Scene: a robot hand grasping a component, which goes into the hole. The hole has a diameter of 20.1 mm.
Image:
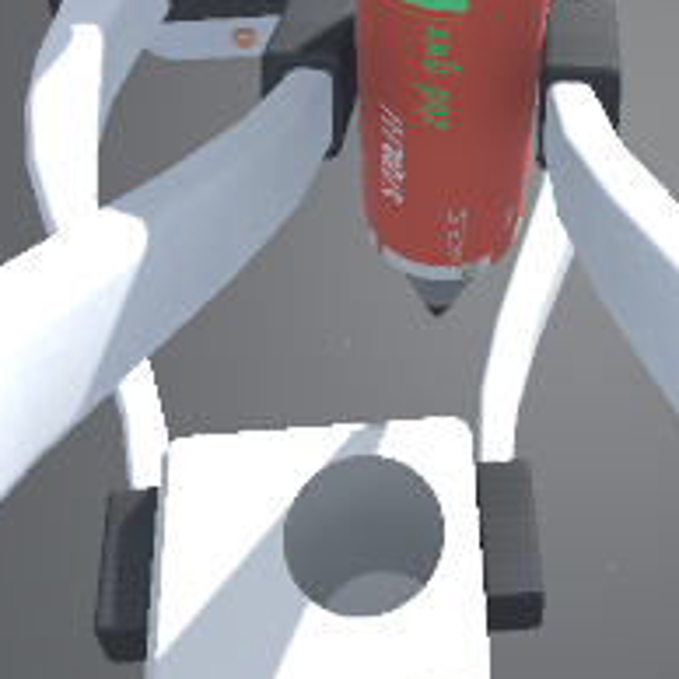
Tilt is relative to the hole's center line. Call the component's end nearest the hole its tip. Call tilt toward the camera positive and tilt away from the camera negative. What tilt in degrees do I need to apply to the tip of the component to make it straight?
+2°

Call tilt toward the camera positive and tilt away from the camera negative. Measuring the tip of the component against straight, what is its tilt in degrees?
-2°

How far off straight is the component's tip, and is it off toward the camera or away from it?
2°, away from the camera

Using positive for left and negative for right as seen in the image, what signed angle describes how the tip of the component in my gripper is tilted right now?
2°

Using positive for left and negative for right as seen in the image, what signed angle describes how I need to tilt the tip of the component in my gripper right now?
-2°

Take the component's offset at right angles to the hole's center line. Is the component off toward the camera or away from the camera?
away from the camera

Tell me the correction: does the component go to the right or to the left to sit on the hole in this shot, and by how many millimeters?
To the left, 11.9 millimeters

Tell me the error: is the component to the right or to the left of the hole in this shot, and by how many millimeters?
To the right, 11.9 millimeters
